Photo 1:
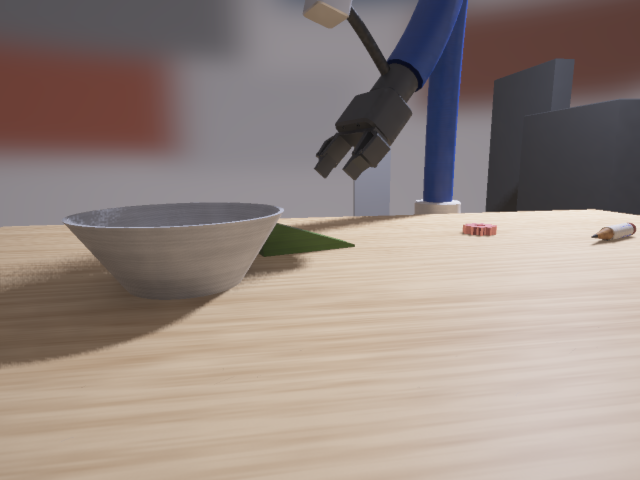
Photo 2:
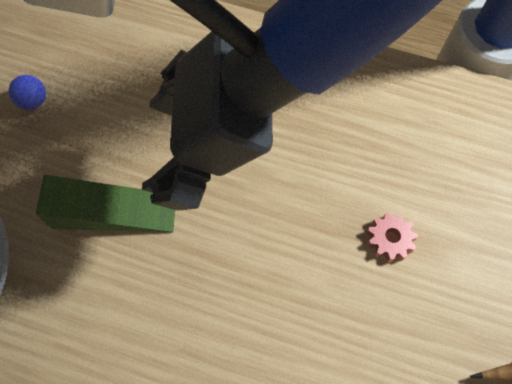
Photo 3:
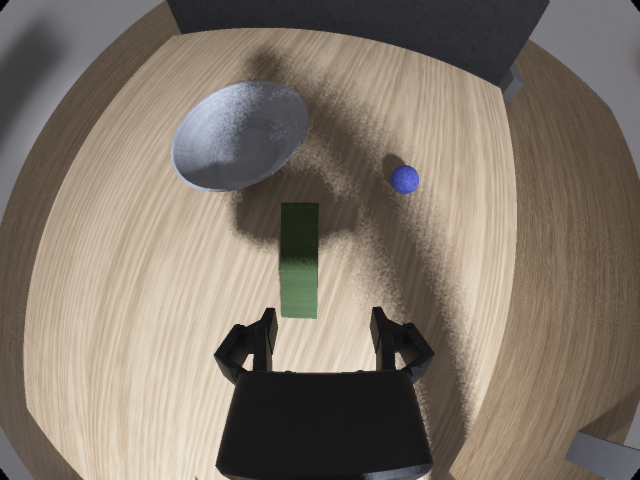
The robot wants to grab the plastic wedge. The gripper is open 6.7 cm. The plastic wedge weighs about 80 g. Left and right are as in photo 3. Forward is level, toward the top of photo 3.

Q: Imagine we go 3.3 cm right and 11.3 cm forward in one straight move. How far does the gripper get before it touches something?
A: All the way
